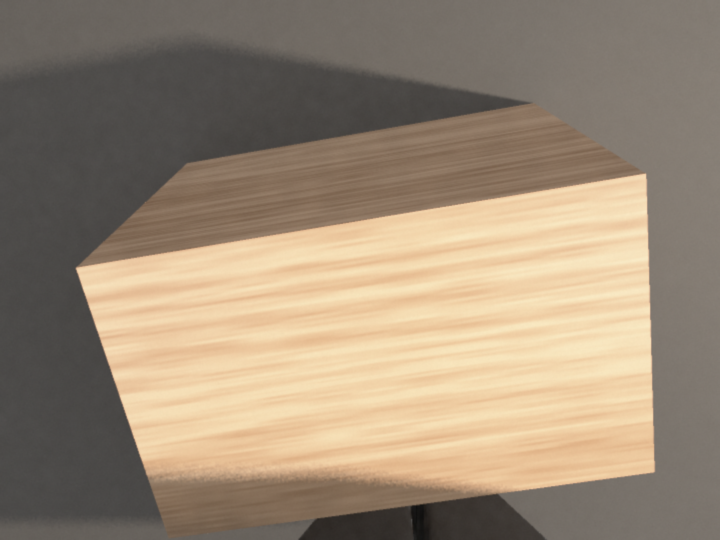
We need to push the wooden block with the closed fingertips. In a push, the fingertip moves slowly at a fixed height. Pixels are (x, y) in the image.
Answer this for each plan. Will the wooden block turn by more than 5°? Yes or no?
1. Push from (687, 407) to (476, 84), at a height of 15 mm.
Yes
